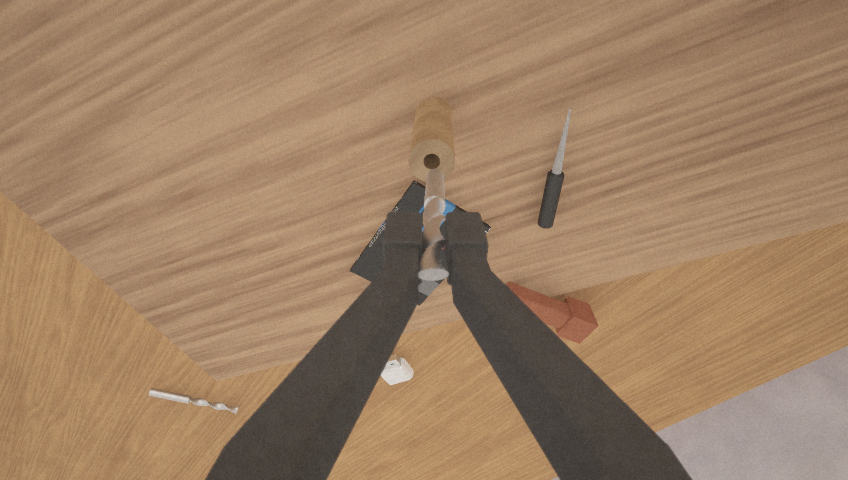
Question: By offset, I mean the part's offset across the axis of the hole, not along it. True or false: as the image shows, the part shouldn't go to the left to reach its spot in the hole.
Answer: False
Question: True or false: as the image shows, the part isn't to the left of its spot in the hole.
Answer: True
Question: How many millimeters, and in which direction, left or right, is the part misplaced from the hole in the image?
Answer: 1.6 mm, right
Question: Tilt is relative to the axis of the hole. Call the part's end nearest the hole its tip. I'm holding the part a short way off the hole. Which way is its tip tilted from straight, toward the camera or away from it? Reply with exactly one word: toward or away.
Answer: away
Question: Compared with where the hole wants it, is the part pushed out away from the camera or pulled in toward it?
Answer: Pushed out
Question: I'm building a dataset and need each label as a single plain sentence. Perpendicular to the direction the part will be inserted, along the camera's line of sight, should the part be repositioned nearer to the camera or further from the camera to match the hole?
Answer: It should be repositioned nearer to the camera.
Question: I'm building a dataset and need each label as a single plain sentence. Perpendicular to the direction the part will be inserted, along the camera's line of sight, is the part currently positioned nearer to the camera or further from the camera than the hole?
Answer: It is positioned further from the camera.
